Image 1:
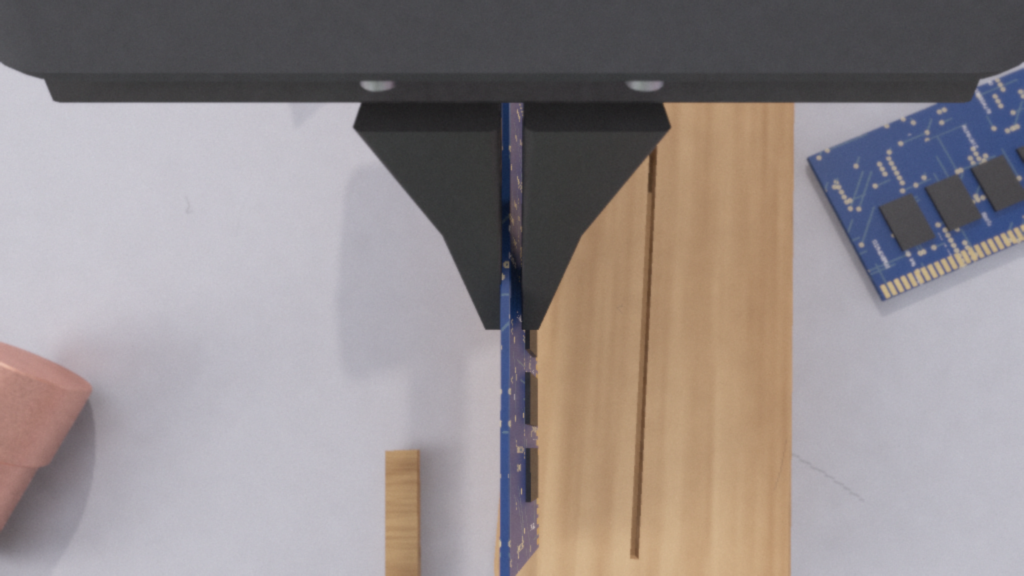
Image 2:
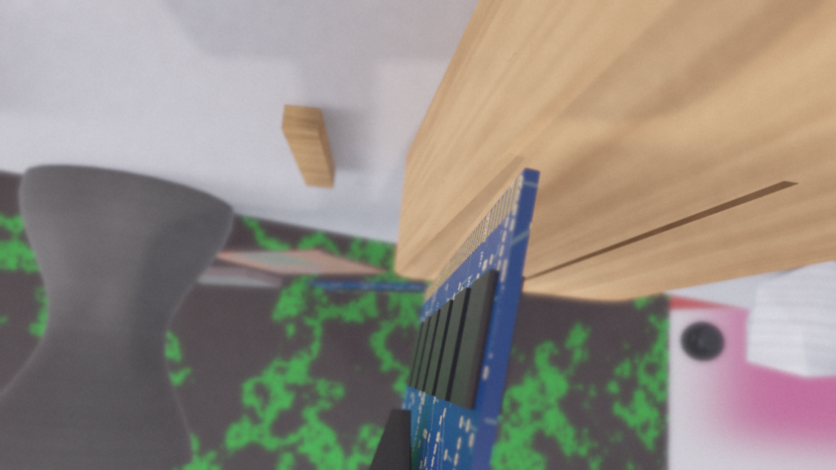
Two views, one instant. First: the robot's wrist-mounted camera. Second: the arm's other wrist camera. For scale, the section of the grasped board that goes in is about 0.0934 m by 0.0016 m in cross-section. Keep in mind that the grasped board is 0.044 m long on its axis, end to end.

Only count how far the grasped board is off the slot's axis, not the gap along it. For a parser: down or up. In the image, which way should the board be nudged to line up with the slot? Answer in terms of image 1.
down
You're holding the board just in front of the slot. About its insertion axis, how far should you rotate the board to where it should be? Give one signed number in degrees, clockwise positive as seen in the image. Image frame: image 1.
+5°
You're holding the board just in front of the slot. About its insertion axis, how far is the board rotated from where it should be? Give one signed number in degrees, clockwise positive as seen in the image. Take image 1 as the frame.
-5°
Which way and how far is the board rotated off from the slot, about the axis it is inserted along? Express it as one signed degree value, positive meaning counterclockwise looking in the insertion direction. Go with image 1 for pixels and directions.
+5°
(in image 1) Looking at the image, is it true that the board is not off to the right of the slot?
Yes
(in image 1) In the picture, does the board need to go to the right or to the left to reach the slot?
It needs to go to the right.
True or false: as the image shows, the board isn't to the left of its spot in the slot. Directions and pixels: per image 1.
False
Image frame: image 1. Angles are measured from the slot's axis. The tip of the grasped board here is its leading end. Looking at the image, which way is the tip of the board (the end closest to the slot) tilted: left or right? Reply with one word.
right
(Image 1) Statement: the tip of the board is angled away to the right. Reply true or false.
true
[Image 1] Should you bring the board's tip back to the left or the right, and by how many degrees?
The left, 6°
